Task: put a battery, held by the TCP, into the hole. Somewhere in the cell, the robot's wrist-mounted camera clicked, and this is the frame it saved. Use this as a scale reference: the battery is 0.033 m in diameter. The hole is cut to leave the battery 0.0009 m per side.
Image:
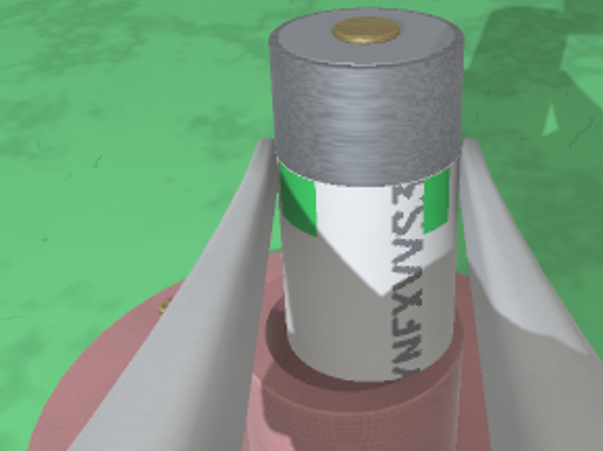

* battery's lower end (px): x=370, y=327
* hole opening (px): x=351, y=326
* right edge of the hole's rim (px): x=436, y=325
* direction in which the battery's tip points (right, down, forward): [0.01, 0.90, 0.43]
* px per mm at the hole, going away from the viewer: 3.5
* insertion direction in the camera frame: [0.00, 0.85, 0.53]
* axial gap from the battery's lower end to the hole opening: 0.18 cm
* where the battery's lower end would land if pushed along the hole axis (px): x=370, y=334
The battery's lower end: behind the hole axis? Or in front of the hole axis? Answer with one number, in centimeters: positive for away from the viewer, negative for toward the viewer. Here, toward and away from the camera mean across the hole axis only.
-0.24
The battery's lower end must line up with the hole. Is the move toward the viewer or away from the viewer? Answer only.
away
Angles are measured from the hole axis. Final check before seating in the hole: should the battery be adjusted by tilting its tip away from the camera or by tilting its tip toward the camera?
It should be adjusted by tilting its tip 6.4° away from the camera.
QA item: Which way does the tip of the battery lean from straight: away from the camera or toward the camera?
The tip leans 6.4° toward the camera.
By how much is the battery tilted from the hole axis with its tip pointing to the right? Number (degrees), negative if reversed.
0.4
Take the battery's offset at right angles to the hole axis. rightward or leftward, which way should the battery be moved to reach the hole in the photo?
leftward
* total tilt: 6.4 degrees
